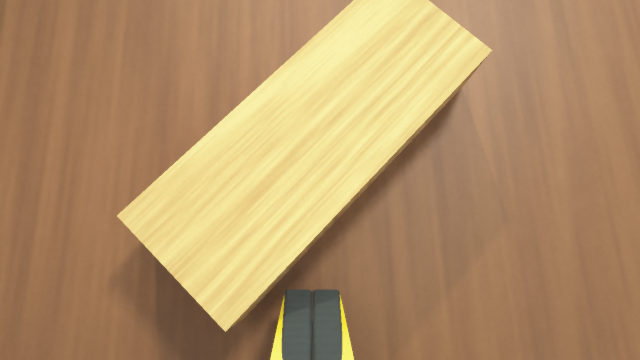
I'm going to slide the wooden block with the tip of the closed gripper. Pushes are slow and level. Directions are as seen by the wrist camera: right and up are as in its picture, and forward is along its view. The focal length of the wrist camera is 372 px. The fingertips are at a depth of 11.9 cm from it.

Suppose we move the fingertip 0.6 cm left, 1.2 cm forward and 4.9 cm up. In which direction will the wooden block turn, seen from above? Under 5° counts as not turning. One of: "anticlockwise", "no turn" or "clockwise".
clockwise

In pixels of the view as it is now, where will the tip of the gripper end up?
(297, 149)

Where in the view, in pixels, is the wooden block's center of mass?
(316, 141)

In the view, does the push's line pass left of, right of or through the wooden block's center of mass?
Left of it
